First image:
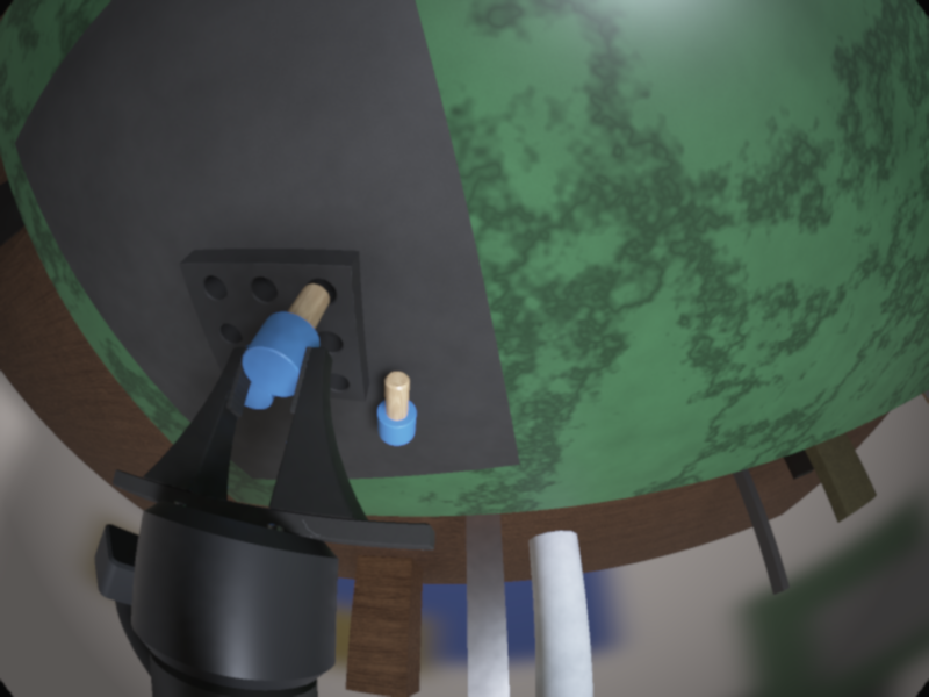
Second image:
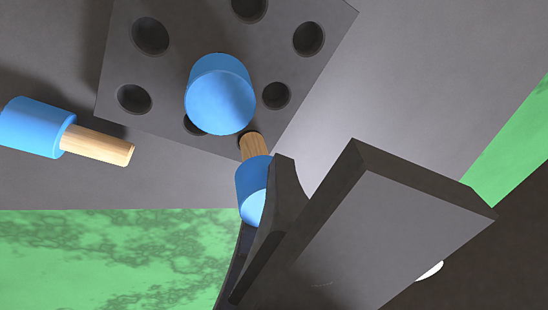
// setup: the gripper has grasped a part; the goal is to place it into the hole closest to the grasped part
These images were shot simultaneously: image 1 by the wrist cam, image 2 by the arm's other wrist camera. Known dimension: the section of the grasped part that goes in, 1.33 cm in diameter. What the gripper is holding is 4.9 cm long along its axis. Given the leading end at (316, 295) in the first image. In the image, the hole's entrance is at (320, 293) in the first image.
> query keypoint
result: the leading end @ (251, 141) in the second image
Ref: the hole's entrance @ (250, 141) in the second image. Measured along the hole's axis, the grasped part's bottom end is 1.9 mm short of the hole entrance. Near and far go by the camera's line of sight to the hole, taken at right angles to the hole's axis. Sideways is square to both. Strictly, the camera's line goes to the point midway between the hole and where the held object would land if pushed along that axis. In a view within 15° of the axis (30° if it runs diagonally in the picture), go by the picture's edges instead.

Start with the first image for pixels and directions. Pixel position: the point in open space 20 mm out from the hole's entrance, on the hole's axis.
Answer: (305, 321)
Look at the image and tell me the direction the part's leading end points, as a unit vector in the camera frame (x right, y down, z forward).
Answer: [0.01, -0.65, 0.76]
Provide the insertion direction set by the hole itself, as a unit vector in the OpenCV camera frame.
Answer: [-0.01, -0.67, 0.74]
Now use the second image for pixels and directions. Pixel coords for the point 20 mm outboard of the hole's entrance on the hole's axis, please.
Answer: (254, 164)
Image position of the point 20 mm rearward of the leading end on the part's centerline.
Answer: (257, 163)
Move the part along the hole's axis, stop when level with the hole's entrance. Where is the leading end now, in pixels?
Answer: (251, 139)
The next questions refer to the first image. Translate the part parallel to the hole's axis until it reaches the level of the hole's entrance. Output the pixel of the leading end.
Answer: (317, 293)
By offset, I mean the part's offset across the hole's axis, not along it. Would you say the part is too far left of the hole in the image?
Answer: Yes
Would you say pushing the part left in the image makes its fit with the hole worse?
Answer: Yes
